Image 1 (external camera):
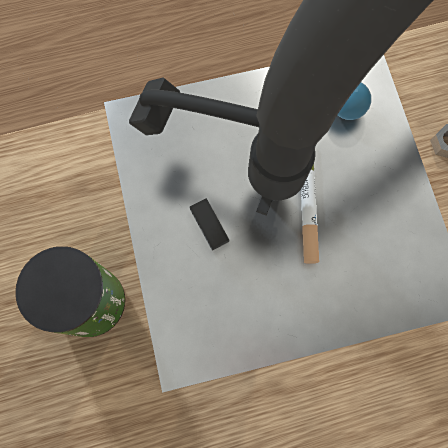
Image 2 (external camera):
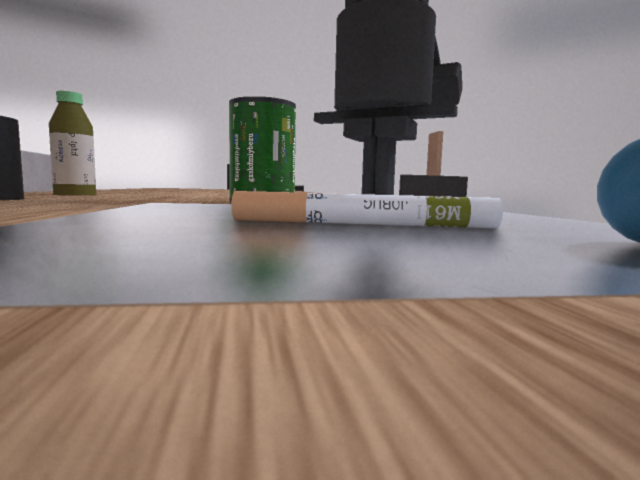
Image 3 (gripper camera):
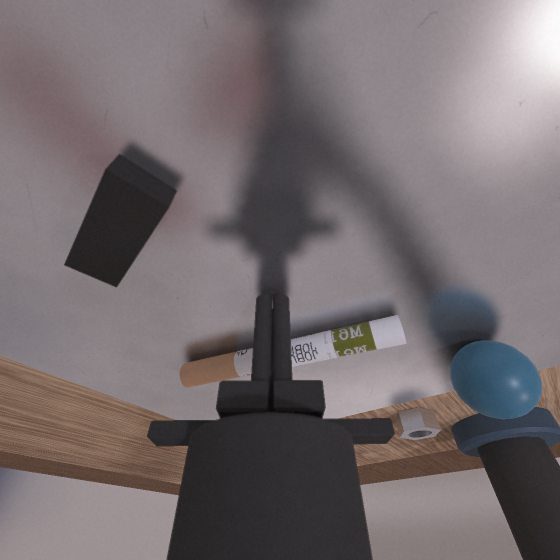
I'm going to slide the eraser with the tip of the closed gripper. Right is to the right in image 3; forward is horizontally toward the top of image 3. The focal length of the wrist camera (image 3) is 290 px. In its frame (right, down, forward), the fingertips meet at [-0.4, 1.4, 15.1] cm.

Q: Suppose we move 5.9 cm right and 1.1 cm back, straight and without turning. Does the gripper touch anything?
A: Yes

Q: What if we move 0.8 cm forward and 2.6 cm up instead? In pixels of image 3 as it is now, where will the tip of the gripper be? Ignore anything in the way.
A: [272, 342]

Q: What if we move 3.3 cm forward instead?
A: [271, 259]

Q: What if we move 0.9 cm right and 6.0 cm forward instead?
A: [293, 204]

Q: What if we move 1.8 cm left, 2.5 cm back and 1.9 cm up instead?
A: [239, 364]
